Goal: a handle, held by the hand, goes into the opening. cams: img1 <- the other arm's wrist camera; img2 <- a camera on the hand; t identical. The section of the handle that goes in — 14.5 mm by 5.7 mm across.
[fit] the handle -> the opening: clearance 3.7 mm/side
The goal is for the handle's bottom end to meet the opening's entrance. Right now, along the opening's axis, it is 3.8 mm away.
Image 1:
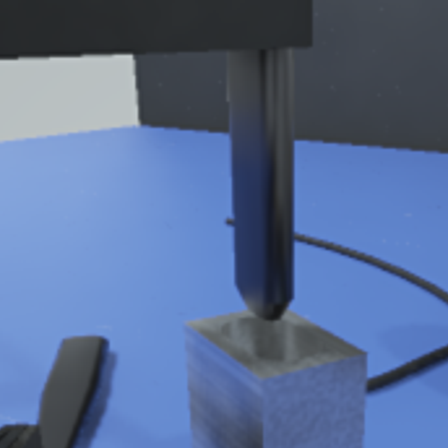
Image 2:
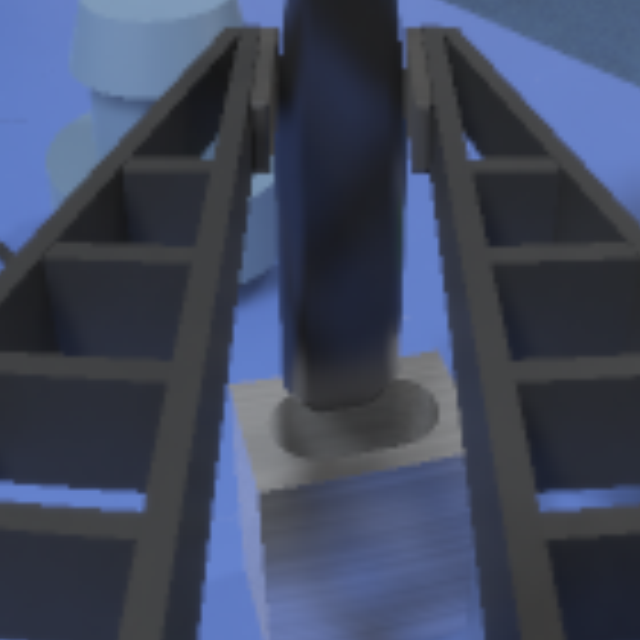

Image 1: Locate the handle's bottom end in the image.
(264, 312)
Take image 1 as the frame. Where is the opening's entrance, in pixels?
(271, 336)
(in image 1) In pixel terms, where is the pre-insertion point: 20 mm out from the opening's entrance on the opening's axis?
(269, 219)
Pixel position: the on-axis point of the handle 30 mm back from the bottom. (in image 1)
(260, 127)
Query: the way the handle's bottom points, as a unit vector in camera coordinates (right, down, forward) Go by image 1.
[0.00, 0.90, 0.43]
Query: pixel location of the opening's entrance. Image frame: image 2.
(354, 417)
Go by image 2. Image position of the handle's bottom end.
(341, 399)
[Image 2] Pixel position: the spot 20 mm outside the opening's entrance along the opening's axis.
(355, 295)
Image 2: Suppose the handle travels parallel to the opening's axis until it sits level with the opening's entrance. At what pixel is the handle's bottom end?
(341, 421)
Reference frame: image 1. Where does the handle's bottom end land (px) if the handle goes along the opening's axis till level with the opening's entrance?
(264, 333)
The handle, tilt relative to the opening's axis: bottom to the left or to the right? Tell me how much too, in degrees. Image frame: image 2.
0°
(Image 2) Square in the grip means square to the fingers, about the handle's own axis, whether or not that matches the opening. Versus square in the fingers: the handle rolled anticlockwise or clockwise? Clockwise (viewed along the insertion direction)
anticlockwise
